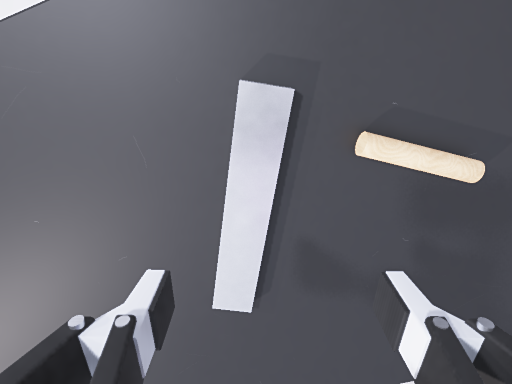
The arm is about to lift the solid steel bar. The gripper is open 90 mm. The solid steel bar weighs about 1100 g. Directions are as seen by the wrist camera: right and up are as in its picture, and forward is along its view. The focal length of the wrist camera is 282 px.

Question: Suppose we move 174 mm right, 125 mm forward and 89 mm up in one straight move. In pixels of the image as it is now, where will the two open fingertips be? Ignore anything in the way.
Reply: [411, 139] and [511, 140]

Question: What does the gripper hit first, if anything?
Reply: The rod
